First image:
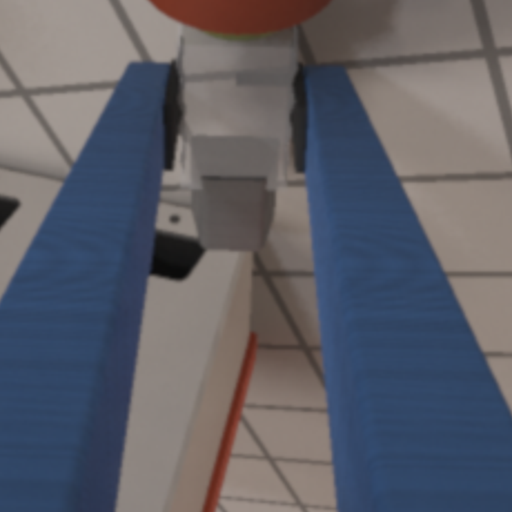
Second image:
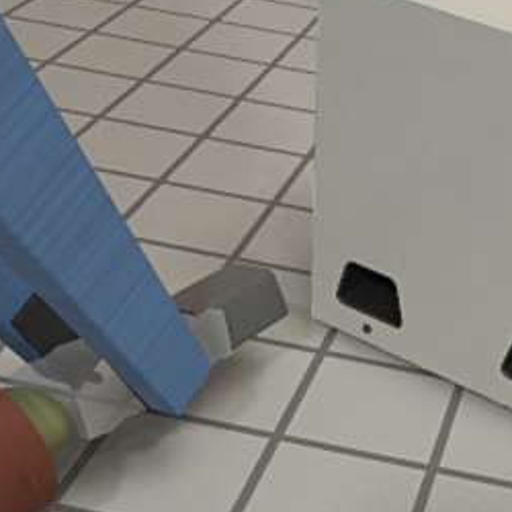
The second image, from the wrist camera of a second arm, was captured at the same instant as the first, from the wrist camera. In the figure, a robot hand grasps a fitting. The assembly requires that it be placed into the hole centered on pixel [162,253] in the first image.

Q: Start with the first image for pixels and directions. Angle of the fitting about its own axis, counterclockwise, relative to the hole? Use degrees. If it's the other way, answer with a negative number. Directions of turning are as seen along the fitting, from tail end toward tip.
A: 13.0
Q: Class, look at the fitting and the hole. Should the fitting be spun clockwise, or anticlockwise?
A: clockwise
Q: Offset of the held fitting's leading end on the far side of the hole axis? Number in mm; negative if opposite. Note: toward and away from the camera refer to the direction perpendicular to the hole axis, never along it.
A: -7
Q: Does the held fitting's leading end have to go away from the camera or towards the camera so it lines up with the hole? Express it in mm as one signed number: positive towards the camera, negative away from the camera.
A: -7
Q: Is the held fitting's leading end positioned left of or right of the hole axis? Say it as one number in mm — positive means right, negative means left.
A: 13
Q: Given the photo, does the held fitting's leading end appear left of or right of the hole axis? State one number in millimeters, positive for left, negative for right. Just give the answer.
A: -13
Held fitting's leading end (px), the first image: (232, 230)
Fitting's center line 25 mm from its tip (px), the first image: (235, 137)
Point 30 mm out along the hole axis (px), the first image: (156, 153)
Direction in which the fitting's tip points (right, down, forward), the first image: [-0.01, 0.66, 0.75]
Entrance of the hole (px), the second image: (369, 293)
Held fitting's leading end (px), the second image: (256, 287)
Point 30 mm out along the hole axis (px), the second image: (269, 359)
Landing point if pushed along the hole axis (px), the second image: (312, 255)
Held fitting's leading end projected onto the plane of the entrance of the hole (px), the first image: (231, 281)
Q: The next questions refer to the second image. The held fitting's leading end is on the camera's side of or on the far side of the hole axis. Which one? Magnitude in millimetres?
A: 8 mm to the far side
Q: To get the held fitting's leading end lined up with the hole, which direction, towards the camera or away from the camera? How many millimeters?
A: 8 mm towards
